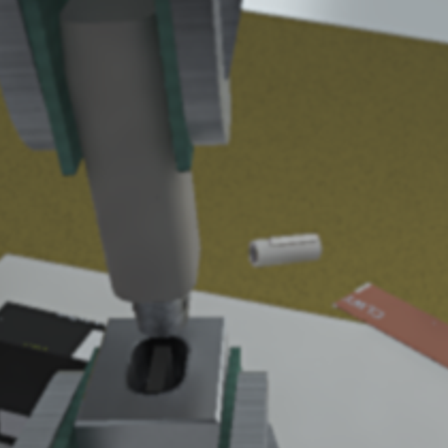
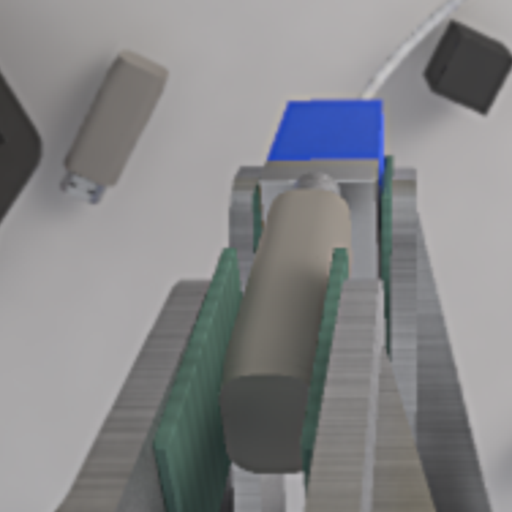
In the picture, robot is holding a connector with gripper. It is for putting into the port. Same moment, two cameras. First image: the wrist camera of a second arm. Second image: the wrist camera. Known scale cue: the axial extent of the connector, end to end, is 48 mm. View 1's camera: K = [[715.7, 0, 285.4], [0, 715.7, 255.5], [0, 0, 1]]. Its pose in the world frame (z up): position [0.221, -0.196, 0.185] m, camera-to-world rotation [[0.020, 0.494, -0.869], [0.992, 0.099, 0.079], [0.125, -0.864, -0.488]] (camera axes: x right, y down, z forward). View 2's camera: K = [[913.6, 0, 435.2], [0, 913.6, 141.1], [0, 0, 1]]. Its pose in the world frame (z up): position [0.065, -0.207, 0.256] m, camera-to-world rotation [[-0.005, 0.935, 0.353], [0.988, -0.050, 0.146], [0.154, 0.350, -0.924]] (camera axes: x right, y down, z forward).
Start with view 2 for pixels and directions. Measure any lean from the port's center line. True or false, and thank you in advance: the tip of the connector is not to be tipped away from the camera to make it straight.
False
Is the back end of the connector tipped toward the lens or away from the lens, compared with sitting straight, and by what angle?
Away from the lens, 6.3°
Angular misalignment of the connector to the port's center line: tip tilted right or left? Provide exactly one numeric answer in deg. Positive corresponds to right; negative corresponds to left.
+0.2
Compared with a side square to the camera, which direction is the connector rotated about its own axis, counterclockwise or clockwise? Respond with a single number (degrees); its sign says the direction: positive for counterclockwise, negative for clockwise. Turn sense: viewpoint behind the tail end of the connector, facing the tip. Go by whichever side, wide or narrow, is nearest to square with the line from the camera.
+13.5
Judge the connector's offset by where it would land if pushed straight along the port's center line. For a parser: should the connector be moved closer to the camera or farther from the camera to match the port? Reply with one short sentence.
It should be moved farther from the camera.
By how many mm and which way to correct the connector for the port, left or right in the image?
1.8 mm right
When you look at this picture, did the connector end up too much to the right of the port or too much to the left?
left
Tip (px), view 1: x=164, y=309
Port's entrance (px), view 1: x=158, y=363
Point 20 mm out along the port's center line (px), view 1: x=145, y=246
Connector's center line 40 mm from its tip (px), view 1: x=124, y=65
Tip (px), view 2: x=317, y=207
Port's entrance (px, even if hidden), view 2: x=321, y=248
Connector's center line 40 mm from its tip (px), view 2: x=281, y=378
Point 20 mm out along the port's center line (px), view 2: x=309, y=311
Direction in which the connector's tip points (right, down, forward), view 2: [0.00, -0.46, 0.89]
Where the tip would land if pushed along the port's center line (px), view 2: x=319, y=198
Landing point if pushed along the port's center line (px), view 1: x=166, y=327
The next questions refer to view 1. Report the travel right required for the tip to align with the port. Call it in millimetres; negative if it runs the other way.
-1.8
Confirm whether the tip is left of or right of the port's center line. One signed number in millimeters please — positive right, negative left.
+1.8
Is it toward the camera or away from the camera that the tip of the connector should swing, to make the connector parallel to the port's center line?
Toward
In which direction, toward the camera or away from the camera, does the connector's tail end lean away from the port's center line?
Toward
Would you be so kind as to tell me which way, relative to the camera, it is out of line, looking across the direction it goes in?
Away from the camera
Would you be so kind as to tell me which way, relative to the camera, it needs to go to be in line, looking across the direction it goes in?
Toward the camera
